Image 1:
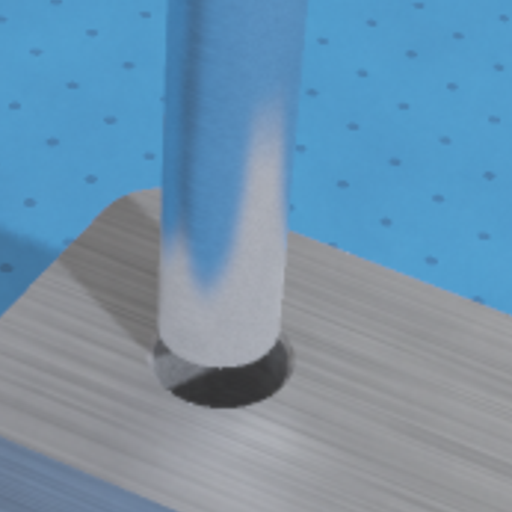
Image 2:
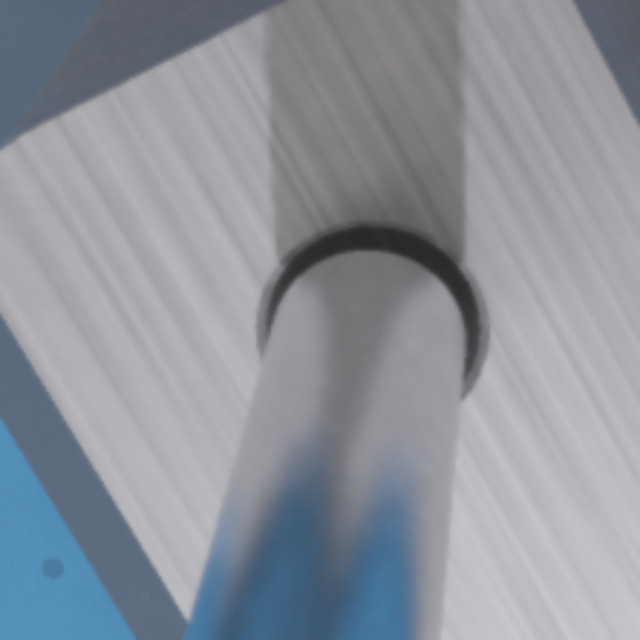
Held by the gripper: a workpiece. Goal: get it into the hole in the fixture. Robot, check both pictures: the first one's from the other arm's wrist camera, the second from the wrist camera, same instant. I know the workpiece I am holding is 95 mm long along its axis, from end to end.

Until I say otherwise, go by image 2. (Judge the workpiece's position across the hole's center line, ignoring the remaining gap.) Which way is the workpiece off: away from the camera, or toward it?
toward

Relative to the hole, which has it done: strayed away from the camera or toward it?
toward

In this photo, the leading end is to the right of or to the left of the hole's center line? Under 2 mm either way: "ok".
ok

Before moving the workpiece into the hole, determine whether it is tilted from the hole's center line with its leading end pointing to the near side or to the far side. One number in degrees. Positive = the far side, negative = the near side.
0

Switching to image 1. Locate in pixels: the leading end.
x=218, y=325

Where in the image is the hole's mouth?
x=221, y=355

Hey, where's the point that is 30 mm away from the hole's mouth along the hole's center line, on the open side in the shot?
x=232, y=176

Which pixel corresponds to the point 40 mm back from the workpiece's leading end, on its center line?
x=233, y=72

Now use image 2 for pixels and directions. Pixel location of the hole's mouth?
x=372, y=331

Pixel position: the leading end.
x=368, y=342

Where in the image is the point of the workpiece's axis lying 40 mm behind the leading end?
x=326, y=570

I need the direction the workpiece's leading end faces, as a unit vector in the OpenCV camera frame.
[0.00, -0.24, 0.97]

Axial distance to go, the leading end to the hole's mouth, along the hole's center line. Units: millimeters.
4.7 mm

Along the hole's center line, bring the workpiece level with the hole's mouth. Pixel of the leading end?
x=372, y=320

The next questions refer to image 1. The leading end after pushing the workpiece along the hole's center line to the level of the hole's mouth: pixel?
x=217, y=351
